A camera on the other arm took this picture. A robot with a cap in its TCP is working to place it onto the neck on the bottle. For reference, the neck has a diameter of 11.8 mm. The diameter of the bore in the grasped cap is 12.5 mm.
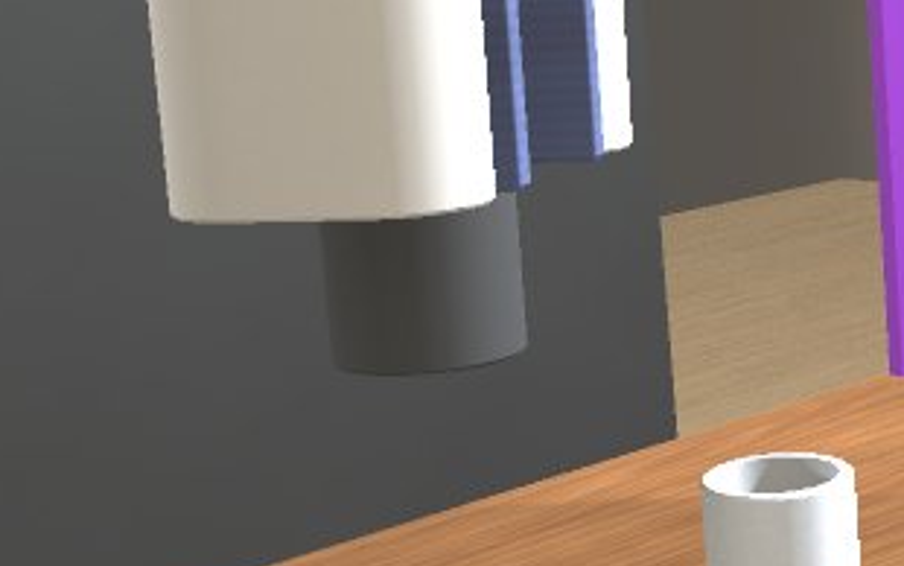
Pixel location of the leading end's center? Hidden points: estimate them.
(430, 354)
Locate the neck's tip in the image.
(776, 474)
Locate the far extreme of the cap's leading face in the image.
(435, 336)
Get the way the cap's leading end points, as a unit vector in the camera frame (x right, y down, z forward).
[0.05, 0.98, 0.17]
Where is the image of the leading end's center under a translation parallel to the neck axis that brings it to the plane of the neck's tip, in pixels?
(442, 476)
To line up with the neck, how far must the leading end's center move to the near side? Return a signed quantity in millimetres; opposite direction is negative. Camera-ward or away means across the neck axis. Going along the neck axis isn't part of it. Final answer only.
+8.5
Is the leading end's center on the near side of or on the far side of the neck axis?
Far side
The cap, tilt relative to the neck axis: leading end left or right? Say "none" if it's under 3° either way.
none
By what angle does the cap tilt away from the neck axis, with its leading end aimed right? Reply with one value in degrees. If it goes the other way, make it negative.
-1
